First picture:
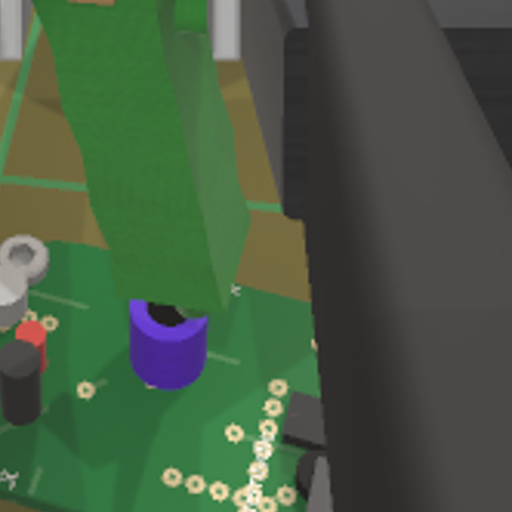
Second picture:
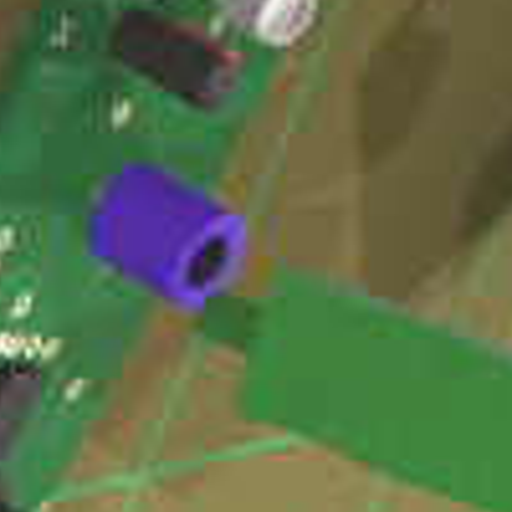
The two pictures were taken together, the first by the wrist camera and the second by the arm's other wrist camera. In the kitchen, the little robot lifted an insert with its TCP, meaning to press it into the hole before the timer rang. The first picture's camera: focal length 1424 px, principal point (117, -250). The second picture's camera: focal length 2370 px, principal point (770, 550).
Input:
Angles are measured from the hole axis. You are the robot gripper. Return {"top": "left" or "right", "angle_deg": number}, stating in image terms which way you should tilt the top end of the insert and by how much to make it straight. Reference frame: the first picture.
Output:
{"top": "right", "angle_deg": 10}
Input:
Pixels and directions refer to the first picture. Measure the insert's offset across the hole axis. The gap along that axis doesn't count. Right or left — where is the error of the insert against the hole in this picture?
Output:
Right
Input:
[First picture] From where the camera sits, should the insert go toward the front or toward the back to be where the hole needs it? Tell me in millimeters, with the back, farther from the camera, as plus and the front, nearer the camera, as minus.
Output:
+1 mm
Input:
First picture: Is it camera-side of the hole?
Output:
Yes.
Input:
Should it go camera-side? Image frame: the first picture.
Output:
No.
